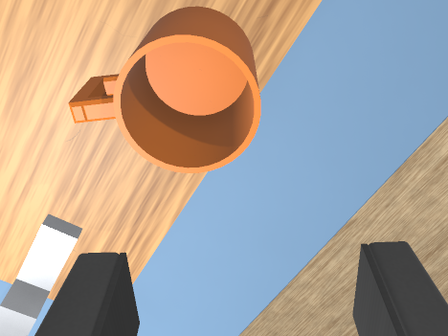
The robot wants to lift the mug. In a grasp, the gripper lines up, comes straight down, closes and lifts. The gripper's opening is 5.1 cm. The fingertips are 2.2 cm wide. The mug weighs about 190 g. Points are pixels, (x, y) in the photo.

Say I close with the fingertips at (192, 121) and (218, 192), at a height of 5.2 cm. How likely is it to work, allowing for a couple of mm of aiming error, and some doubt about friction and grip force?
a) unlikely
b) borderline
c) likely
c
